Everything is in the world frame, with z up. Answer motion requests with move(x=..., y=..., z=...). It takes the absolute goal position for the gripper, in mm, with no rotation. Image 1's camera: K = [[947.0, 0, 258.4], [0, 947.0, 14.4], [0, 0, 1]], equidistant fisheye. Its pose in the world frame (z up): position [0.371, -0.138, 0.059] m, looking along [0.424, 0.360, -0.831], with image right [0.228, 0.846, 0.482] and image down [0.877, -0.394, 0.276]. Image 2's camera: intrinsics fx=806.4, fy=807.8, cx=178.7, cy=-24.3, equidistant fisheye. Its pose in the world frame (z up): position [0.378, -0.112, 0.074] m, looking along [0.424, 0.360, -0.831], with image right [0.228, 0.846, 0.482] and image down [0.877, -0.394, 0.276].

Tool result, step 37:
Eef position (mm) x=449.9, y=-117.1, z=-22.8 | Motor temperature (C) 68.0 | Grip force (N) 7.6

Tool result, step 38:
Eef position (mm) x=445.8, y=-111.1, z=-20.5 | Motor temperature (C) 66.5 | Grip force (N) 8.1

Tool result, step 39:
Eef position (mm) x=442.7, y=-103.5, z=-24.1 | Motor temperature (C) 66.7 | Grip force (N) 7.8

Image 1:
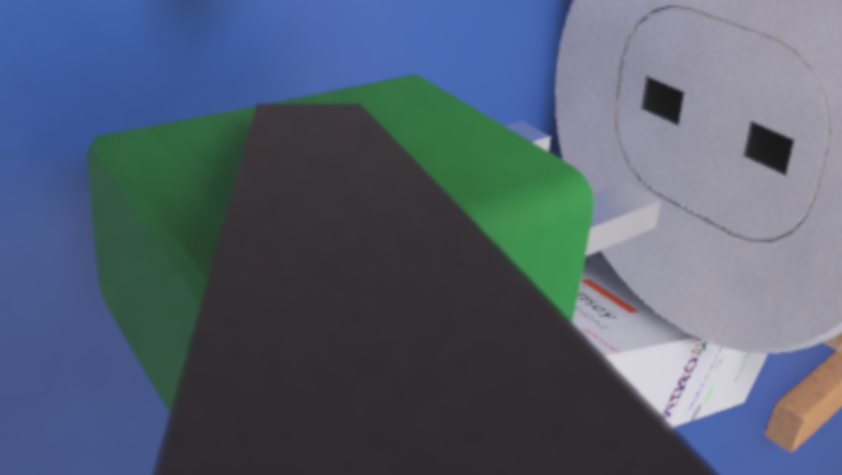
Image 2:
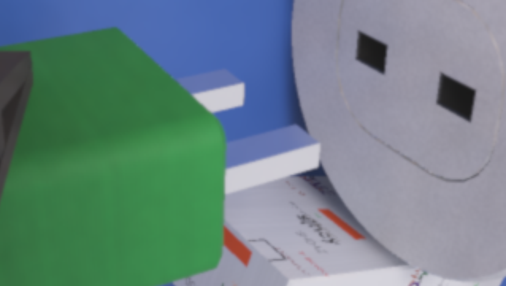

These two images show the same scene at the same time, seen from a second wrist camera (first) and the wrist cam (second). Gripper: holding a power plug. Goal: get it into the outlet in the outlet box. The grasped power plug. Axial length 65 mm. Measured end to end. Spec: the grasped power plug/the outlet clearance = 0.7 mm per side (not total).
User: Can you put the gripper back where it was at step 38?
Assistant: move(x=445.8, y=-111.1, z=-20.5)
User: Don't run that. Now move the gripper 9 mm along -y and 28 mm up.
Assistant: move(x=442.7, y=-112.5, z=3.9)
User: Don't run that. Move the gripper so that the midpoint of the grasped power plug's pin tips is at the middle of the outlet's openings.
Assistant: move(x=450.9, y=-74.1, z=-23.7)
